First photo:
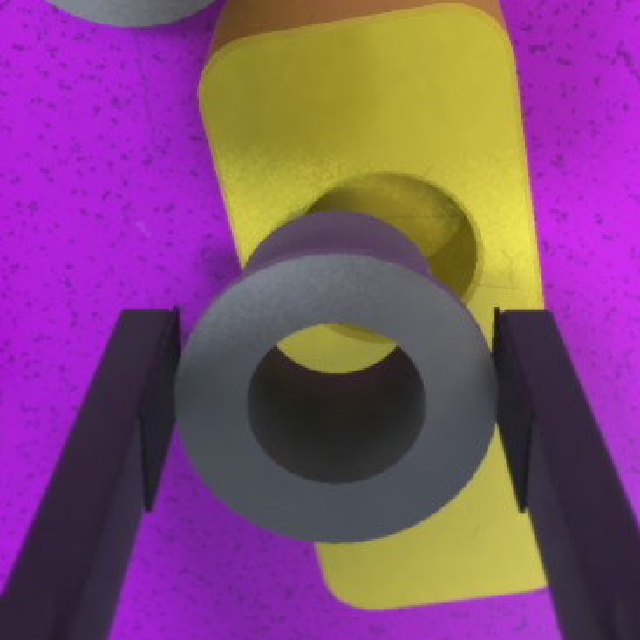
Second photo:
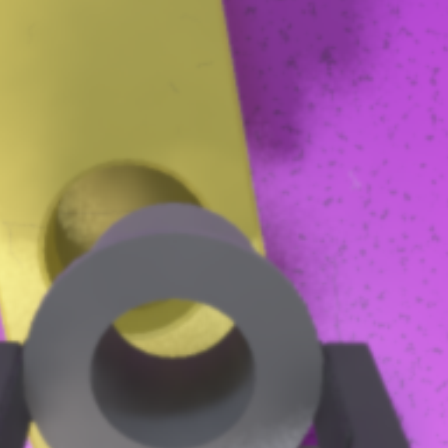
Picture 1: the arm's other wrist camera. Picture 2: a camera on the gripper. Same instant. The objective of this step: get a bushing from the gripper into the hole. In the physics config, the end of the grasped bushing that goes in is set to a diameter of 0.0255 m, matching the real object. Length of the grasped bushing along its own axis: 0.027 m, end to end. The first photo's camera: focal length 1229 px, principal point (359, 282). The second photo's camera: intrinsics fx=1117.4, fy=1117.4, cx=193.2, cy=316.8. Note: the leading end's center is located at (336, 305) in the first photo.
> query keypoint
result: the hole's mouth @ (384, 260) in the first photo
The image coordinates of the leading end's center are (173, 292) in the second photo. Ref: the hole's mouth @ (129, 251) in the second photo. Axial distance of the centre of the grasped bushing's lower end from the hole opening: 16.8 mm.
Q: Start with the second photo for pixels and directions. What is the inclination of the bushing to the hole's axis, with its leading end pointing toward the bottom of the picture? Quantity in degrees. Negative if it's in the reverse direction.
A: -10
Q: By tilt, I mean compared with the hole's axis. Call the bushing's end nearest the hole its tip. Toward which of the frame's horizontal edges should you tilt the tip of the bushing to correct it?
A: Toward the bottom edge
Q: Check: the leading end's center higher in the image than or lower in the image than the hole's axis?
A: Lower
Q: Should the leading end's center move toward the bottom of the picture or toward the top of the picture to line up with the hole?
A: Up
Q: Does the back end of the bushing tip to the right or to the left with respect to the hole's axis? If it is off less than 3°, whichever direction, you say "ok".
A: ok
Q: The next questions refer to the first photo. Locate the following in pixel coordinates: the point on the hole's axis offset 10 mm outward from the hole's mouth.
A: (385, 298)
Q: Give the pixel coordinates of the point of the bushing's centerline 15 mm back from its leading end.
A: (336, 355)
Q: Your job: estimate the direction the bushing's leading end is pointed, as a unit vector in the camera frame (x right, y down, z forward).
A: [-0.02, -0.37, 0.93]
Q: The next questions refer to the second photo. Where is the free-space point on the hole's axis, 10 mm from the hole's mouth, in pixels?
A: (128, 262)
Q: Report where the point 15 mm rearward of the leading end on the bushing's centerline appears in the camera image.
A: (173, 334)
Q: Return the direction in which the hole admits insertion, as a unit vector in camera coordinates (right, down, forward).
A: [-0.04, -0.21, 0.98]
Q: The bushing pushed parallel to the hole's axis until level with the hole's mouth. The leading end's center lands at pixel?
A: (171, 272)
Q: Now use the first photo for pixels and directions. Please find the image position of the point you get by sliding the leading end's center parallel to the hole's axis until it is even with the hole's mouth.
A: (339, 240)
